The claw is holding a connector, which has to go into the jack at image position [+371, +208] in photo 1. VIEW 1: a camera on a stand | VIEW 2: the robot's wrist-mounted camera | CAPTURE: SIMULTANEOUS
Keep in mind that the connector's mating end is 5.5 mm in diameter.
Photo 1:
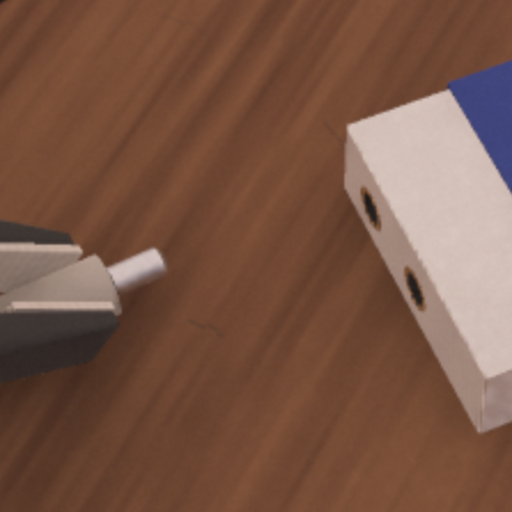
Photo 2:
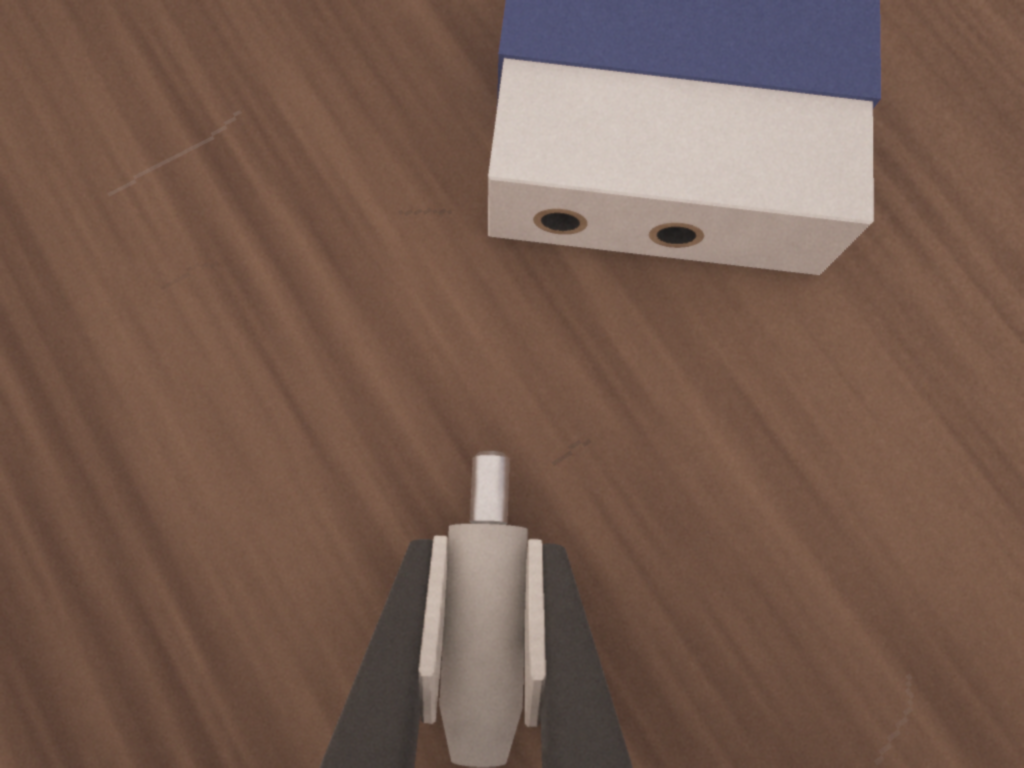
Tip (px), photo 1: (163, 259)
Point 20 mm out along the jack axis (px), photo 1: (268, 246)
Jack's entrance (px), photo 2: (560, 221)
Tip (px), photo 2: (491, 453)
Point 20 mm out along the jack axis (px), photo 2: (547, 341)
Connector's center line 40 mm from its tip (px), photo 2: (479, 744)
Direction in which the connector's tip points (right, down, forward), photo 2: [0.03, -0.96, 0.27]
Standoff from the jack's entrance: 37.5 mm
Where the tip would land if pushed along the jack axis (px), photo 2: (519, 225)
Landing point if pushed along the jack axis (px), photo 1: (355, 190)

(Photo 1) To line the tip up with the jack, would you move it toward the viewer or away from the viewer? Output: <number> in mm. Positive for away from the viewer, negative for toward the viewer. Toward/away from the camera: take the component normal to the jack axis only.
-5.7

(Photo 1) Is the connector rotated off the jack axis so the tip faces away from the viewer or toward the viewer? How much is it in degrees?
Away, 2°

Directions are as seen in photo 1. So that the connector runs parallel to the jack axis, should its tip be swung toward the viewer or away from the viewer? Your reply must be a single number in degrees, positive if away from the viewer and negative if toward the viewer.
-2

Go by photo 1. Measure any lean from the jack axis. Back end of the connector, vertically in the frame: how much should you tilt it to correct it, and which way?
4°, up

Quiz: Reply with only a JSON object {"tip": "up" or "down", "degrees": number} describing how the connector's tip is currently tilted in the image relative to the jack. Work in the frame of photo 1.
{"tip": "up", "degrees": 4}

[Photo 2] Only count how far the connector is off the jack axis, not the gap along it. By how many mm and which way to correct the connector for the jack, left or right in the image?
6.5 mm right
